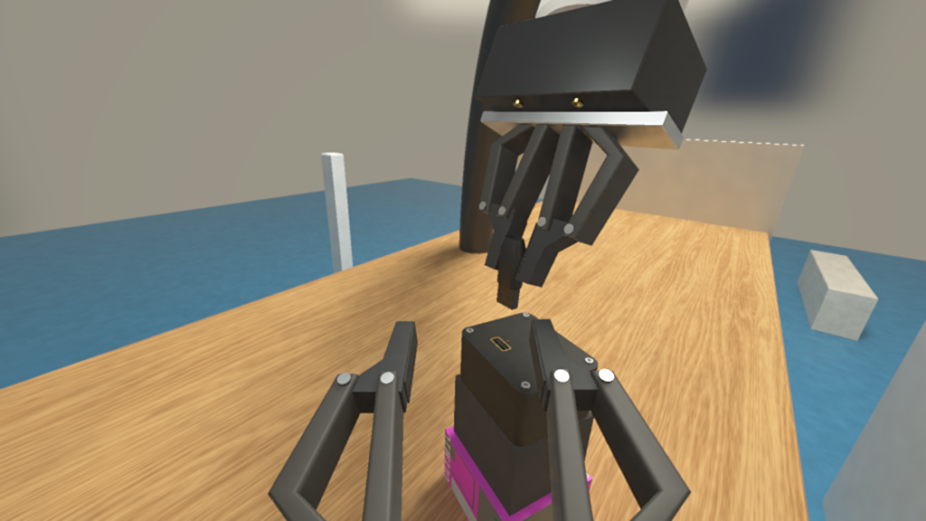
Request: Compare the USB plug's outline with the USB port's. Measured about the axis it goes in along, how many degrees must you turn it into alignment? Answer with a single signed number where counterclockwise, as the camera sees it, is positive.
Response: -11 degrees

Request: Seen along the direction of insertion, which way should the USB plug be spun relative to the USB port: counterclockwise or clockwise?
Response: It should be spun clockwise.

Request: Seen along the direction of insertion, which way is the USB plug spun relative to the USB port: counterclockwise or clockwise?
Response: It's spun counterclockwise.

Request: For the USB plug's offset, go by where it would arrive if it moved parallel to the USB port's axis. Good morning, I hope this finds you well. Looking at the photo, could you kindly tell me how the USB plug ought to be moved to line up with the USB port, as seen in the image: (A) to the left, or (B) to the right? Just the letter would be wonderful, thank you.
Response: A

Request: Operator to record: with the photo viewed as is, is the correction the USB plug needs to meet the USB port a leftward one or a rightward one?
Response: Leftward

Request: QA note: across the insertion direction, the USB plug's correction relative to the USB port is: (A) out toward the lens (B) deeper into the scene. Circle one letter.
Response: B

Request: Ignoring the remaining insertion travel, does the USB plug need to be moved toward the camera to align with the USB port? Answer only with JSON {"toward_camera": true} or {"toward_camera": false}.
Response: {"toward_camera": false}

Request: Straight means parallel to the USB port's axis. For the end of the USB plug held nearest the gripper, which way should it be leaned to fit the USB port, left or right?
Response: left

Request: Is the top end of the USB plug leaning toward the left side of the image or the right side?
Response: Right side
